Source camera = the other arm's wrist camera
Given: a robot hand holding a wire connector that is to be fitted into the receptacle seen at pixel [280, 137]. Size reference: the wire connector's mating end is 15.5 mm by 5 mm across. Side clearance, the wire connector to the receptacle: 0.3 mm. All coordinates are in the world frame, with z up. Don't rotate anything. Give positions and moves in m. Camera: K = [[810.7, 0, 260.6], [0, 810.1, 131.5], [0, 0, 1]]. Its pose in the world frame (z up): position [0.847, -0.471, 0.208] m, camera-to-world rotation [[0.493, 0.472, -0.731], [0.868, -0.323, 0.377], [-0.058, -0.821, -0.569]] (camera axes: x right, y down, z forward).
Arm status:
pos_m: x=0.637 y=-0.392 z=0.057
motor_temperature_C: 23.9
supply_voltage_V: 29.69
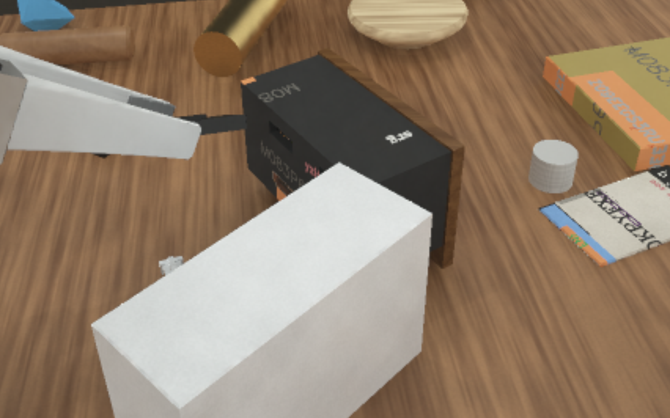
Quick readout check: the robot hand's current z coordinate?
0.057 m
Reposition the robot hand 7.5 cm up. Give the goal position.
x=0.637 y=-0.392 z=0.132
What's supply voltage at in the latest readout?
29.69 V
